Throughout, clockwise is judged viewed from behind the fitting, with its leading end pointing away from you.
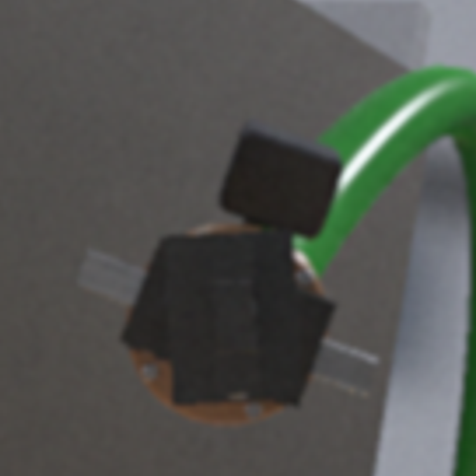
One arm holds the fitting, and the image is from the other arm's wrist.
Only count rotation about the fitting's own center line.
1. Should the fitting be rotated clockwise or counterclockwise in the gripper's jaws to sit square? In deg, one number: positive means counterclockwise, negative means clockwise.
+24

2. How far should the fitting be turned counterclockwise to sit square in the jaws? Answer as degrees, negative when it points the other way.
+24

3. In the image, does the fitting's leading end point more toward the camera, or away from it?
toward
